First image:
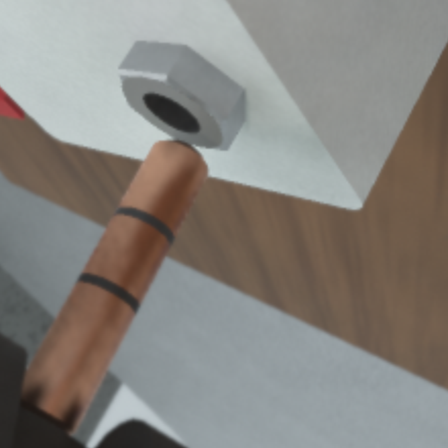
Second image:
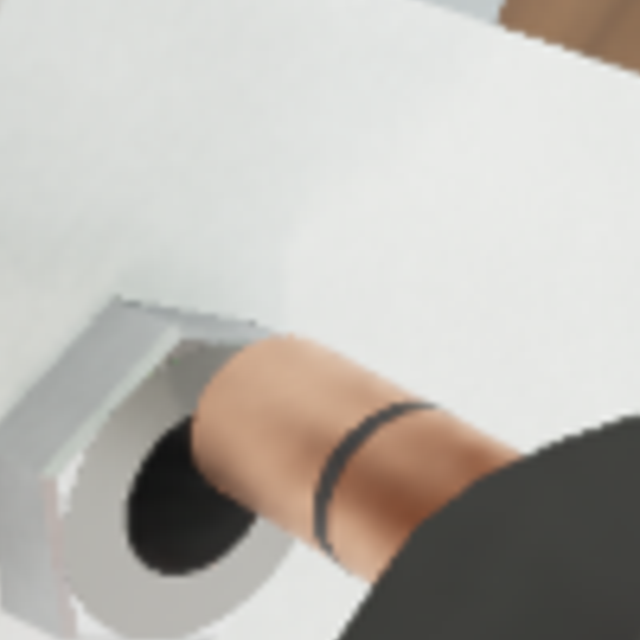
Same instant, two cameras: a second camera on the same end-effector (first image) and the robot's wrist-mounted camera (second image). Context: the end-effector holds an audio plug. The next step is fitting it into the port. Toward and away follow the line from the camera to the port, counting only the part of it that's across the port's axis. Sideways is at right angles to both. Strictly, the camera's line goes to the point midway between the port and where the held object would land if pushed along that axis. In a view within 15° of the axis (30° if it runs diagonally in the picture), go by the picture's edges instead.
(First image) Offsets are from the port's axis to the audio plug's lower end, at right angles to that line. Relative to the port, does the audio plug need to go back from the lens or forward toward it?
Forward toward the lens, 2 mm.
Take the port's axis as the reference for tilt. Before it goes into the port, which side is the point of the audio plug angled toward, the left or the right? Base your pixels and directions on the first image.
It's angled toward the left.
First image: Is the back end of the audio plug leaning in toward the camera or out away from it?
toward
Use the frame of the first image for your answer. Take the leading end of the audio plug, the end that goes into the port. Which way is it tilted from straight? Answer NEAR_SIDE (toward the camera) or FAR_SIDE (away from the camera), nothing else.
FAR_SIDE
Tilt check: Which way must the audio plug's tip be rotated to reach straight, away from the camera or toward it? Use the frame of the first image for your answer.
The tip must be rotated 8° toward the camera.
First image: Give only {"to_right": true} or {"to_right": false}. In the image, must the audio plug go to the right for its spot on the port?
{"to_right": false}
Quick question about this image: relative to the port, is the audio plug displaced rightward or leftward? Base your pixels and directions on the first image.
It's displaced rightward.
